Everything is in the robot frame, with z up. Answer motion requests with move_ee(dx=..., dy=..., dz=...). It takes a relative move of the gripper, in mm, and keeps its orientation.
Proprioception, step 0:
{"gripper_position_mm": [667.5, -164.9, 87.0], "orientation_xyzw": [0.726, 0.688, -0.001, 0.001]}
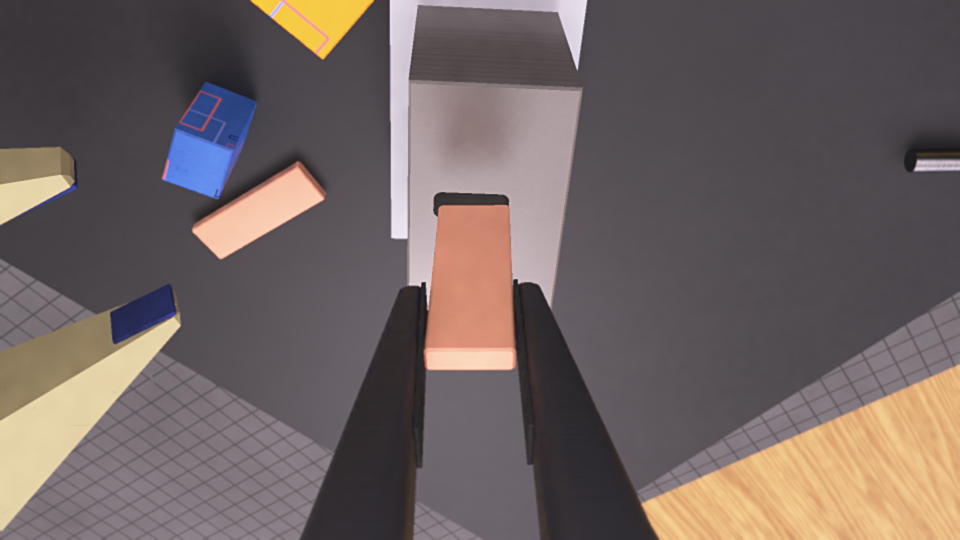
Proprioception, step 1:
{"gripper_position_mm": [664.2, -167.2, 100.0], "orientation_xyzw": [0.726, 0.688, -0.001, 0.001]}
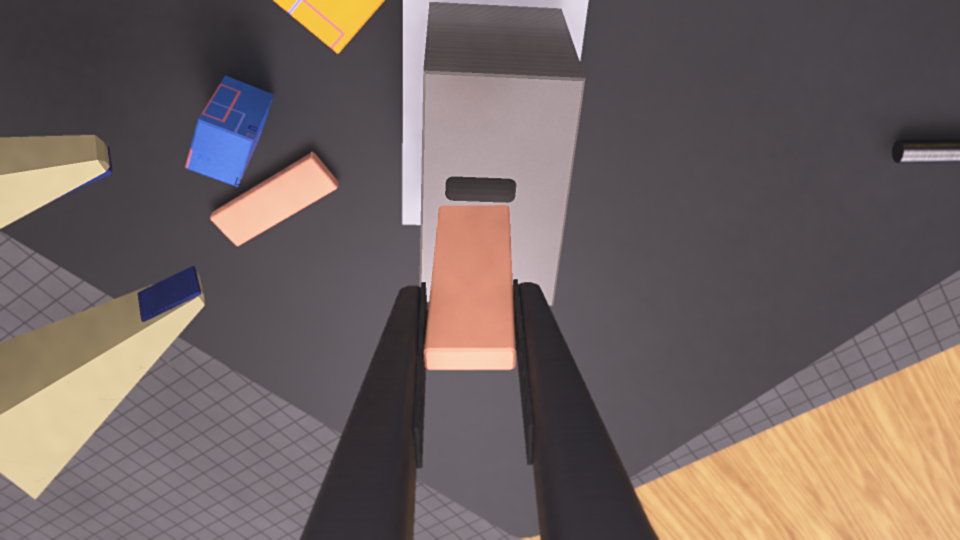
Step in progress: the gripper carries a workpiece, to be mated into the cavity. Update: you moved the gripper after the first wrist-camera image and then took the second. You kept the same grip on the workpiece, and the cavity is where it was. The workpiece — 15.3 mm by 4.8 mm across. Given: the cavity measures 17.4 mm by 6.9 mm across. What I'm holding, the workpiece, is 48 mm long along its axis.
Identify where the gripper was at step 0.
[667.5, -164.9, 87.0]
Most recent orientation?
[0.726, 0.688, -0.001, 0.001]
